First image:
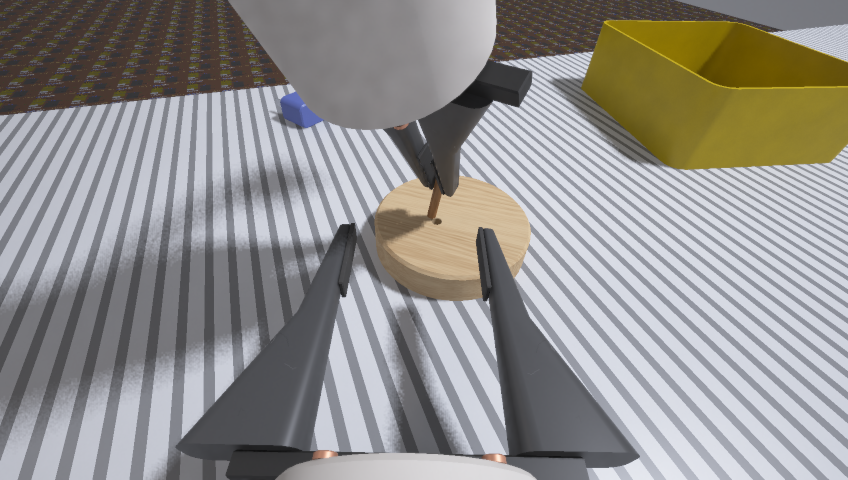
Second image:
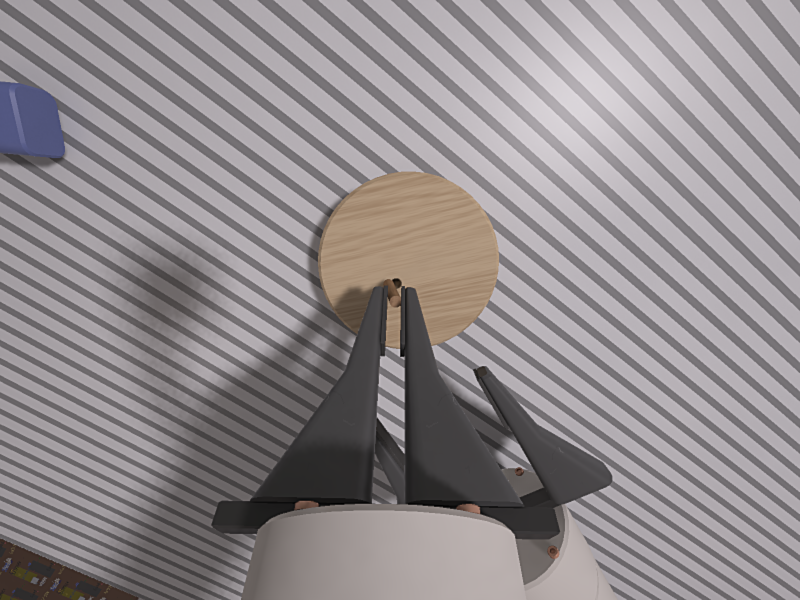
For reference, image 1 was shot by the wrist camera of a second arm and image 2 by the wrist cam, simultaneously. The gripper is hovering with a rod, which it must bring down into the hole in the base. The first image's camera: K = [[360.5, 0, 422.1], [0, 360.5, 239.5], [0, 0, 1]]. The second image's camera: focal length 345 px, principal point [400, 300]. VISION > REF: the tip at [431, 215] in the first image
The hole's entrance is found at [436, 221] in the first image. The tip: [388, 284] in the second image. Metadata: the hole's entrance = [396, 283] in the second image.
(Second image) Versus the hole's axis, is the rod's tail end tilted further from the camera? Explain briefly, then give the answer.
Tip at [388, 284]
30 mm back along its center line: [395, 301]
If it were straight, that would be at [386, 303]
The difference has a component of 2.4 px nearer to the camera
At about 2.33 px/mm, that's 2.4 / 2.33 = 1.0 mm
Its tail end leans asin(1.0 / 30) = 2° that way, so its tip points further from the camera
Final answer: No

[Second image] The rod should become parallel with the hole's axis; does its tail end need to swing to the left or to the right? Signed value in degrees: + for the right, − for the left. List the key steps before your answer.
Tip at [388, 284]
30 mm back along its center line: [395, 301]
If it were straight, that would be at [386, 303]
The difference has a component of 9.2 px to the right
At about 2.46 px/mm, that's 9.2 / 2.46 = 3.7 mm
Its tail end leans asin(3.7 / 30) = 7° that way, so its tip points to the left
Final answer: -7

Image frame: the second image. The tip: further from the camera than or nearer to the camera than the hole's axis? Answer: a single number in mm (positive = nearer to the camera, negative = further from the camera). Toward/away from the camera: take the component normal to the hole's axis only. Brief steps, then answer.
The second image: tip at [388, 284], hole at [396, 283]
The first image: tip at [431, 215], hole at [436, 221]
Let g be the gap along the axis, d the offset away from the second image's camera, and s the offset to the right in the second image
s ≈ -3.8 mm
In the second image it looks 0.2 mm out along the axis: 0.26 g + 0.96 d + 0.04 s = 0.2
In the first image it looks 2.8 mm out along the axis: 0.75 g - 0.58 d - 0.32 s = 2.8
Solving: g = 2.0 mm, d = -0.2 mm
Final answer: 0.2
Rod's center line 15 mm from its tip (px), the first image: [436, 195]
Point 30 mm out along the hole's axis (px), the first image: [440, 176]
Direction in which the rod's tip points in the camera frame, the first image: [-0.16, 0.67, 0.72]
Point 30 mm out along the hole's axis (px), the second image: [395, 302]
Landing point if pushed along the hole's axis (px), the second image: [388, 283]
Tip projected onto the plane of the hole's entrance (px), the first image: [431, 218]
